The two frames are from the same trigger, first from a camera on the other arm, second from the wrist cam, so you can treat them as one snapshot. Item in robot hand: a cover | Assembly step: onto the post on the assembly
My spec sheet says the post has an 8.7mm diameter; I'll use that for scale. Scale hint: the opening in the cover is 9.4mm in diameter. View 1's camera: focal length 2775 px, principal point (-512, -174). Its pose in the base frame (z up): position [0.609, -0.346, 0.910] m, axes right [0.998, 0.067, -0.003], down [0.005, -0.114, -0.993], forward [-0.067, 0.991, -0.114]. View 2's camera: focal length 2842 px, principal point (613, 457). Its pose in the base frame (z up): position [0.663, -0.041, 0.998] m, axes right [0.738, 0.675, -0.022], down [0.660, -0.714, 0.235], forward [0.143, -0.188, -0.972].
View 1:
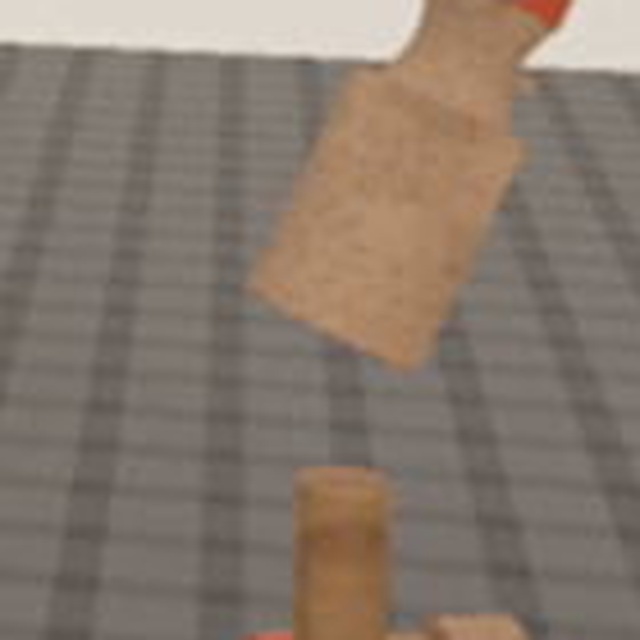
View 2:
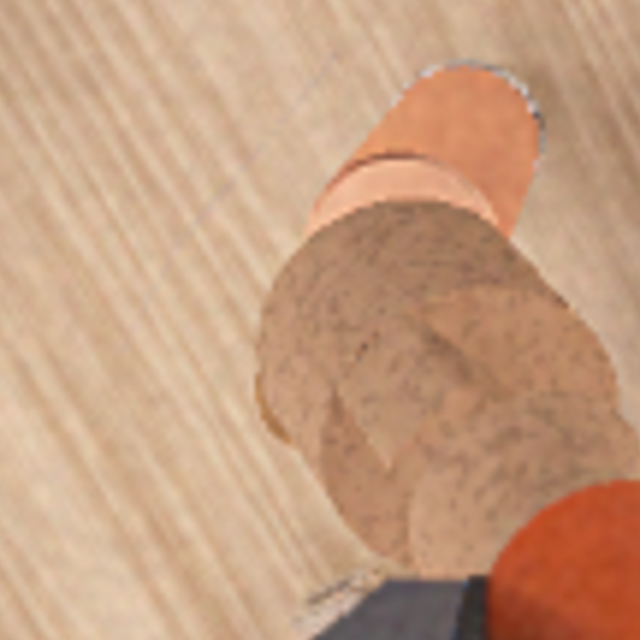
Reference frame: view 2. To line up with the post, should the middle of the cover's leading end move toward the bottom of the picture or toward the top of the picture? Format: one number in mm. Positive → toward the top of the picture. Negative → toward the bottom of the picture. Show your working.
Leading end at (396, 333), post at (321, 390)
Gap along the axis ≈ 12.2 mm
Pushed straight on, it lands at (415, 297)
Its miss has a component of 93.7 px toward the top of the picture
Scale that way ≈ 15.19 px/mm
Offset = 93.7 / 15.19 = 6.2 mm
Answer: -6.2

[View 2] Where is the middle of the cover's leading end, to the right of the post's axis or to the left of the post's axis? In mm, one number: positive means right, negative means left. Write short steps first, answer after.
Leading end at (396, 333), post at (321, 390)
Gap along the axis ≈ 12.2 mm
Pushed straight on, it lands at (415, 297)
Its miss has a component of 95.9 px right
Scale that way ≈ 15.44 px/mm
Offset = 95.9 / 15.44 = 6.2 mm
Answer: 6.2

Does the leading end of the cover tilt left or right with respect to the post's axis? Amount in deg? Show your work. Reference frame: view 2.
Leading end at (396, 333)
30 mm back along its center line: (569, 556)
If it were straight, that would be at (339, 449)
The difference has a component of 224.2 px right
At about 19.73 px/mm, that's 224.2 / 19.73 = 11.4 mm
Its rear end leans asin(11.4 / 30) = 22° that way, so its leading end points left
Answer: 22 degrees left

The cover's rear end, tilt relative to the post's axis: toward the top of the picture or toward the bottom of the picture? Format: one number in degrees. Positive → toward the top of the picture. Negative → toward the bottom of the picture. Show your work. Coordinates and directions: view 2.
Leading end at (396, 333)
30 mm back along its center line: (569, 556)
If it were straight, that would be at (339, 449)
The difference has a component of 120.0 px toward the bottom of the picture
At about 19.13 px/mm, that's 120.0 / 19.13 = 6.3 mm
Its rear end leans asin(6.3 / 30) = 12° that way, so its leading end points toward the top of the picture
Answer: -12
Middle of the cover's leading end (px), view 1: (332, 329)
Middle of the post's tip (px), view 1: (344, 481)
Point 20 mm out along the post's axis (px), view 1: (351, 276)
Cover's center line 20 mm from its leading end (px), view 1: (420, 145)
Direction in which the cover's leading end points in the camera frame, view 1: [-0.42, 0.91, 0.03]
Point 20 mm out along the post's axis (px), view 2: (279, 463)
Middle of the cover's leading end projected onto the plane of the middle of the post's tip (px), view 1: (328, 450)
